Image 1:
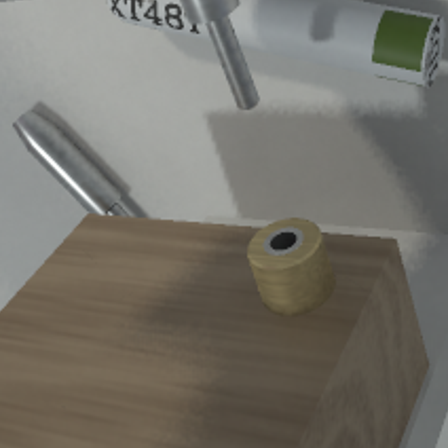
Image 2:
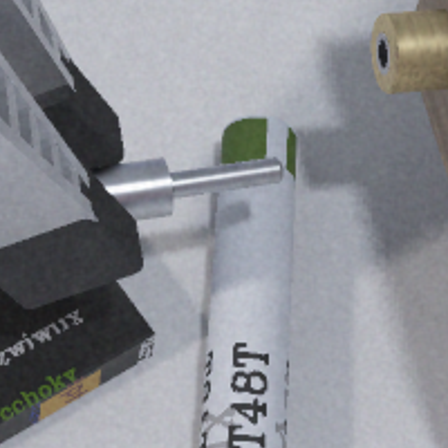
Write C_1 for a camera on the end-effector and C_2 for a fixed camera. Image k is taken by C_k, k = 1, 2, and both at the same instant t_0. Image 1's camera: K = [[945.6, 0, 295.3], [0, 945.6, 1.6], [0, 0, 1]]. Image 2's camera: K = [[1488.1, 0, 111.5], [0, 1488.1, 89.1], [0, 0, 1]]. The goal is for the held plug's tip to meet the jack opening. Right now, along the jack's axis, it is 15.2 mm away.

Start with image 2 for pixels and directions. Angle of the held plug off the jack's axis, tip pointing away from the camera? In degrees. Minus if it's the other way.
+2
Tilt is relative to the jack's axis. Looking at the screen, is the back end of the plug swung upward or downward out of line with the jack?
downward
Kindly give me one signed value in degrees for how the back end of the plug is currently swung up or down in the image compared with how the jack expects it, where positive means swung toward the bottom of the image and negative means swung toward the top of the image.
+4°
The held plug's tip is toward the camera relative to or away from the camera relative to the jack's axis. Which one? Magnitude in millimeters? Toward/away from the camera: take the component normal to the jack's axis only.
7.5 mm away
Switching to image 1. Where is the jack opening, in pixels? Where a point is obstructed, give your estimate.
x=283, y=241
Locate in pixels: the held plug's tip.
x=249, y=105
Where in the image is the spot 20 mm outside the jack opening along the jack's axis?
x=249, y=135
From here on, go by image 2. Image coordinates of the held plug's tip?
x=280, y=169
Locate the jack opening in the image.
x=383, y=53
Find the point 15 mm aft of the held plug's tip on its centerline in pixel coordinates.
x=185, y=183
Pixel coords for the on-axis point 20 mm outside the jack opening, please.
x=252, y=63
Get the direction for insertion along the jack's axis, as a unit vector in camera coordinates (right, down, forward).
[0.99, -0.07, 0.13]
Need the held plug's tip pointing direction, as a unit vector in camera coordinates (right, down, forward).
[0.98, -0.13, 0.17]
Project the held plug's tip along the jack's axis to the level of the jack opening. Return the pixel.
x=376, y=161
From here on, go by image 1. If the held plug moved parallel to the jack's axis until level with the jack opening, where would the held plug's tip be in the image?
x=272, y=179
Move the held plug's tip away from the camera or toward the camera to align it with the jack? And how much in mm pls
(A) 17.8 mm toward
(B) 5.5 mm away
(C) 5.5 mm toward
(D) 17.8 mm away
A
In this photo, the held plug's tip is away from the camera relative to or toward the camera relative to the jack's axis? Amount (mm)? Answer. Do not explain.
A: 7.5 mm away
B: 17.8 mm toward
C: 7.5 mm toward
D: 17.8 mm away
D
